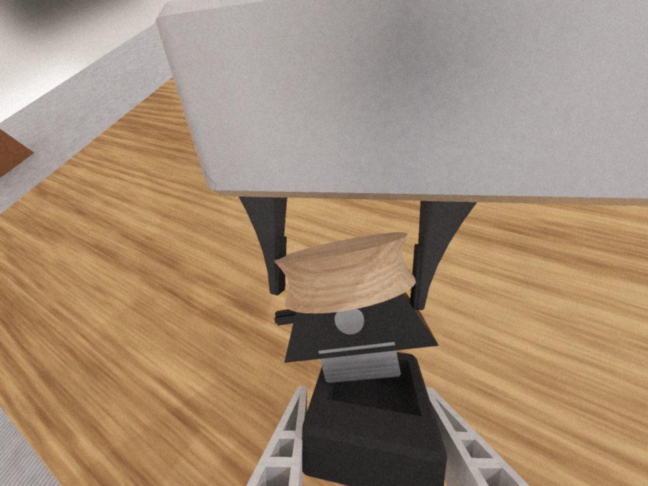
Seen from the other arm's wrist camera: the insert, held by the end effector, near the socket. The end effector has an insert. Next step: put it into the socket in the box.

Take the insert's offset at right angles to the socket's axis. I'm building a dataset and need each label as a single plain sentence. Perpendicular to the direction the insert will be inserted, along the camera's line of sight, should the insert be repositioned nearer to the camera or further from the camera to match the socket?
It should be repositioned nearer to the camera.
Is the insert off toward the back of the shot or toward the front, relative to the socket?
Toward the back
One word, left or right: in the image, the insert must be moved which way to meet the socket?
right
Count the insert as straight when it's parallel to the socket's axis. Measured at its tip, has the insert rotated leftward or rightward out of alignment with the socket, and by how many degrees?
Rightward, 15°
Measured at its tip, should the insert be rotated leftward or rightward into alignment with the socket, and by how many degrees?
Leftward, 15°
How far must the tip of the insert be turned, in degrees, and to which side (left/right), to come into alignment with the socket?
15 degrees, left
